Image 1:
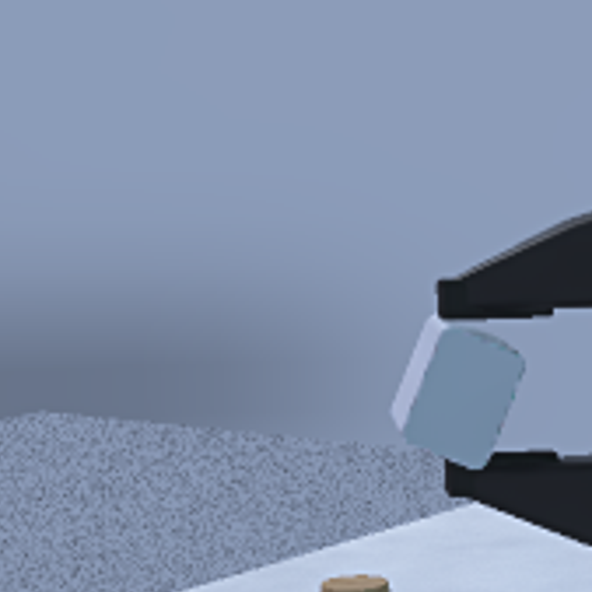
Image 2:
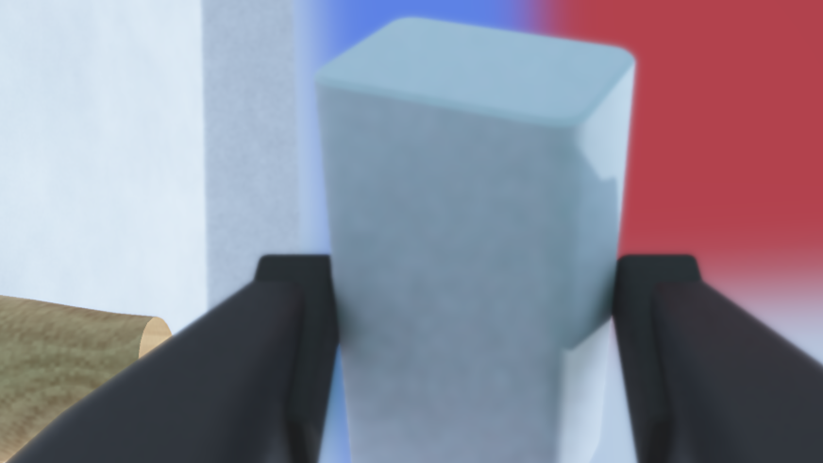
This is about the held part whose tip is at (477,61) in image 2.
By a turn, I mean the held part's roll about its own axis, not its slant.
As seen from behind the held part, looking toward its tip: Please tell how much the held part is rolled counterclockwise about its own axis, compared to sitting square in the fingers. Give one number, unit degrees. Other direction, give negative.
24

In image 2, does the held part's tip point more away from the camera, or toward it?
Toward

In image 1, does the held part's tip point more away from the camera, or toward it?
Toward
